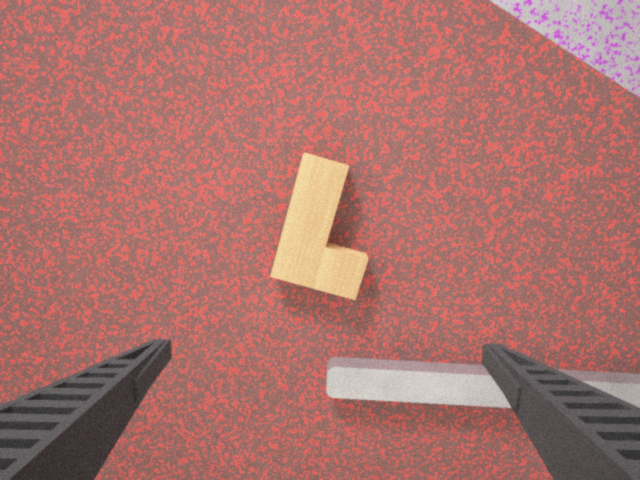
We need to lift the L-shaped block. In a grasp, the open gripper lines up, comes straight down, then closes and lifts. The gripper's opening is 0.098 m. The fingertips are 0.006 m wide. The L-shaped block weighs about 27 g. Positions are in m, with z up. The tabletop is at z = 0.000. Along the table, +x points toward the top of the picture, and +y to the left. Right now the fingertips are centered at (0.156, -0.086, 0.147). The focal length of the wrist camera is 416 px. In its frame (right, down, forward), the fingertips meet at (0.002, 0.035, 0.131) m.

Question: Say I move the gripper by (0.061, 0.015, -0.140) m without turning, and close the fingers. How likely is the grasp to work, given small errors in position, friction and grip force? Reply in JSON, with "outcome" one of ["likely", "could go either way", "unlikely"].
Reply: {"outcome": "unlikely"}
